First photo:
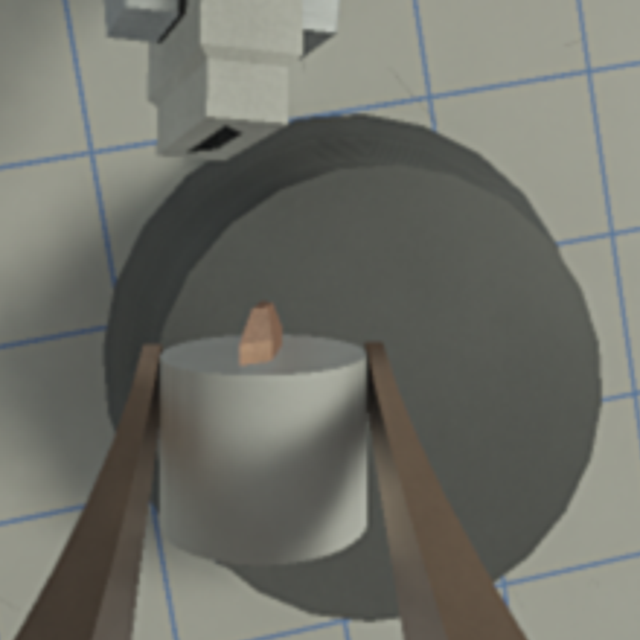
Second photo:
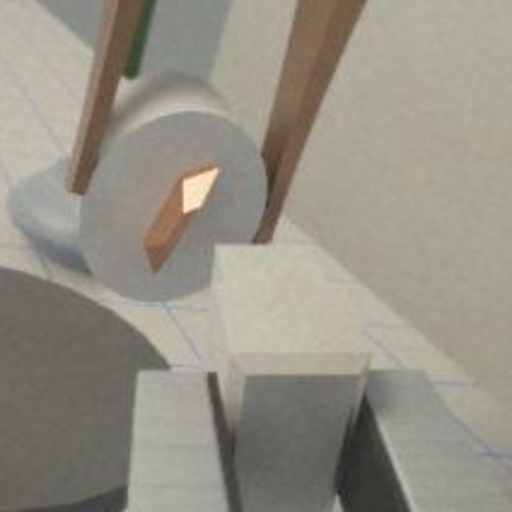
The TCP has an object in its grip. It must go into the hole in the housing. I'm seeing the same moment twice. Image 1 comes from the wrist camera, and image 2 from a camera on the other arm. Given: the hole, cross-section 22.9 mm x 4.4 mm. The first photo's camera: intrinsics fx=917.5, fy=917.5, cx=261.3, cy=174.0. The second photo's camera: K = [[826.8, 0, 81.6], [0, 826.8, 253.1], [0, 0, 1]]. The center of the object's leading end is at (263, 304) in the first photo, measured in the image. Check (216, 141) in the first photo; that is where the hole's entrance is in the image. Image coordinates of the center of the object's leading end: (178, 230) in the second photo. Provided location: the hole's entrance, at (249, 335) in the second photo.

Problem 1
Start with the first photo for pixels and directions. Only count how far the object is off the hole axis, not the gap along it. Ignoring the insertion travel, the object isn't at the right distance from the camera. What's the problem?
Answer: It's too far from the camera.
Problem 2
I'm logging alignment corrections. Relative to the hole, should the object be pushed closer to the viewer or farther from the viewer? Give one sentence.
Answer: It should be pushed closer to the viewer.
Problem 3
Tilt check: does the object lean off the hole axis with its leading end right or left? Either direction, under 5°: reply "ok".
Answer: ok
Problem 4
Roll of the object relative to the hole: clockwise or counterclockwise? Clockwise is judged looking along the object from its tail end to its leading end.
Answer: Counterclockwise
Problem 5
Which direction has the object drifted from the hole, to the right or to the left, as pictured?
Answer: It has drifted to the right.
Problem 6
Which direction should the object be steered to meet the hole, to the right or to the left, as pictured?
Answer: It should be steered to the left.
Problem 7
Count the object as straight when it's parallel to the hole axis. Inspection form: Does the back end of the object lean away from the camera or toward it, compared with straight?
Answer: The back end leans 8° away from the camera.
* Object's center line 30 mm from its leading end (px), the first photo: (264, 501)
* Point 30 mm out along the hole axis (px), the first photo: (214, 335)
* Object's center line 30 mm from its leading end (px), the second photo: (154, 164)
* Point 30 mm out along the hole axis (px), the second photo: (220, 219)
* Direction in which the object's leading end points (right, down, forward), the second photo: [0.05, 0.46, -0.89]
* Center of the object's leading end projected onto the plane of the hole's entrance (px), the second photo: (195, 330)
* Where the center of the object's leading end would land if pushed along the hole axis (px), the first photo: (264, 143)
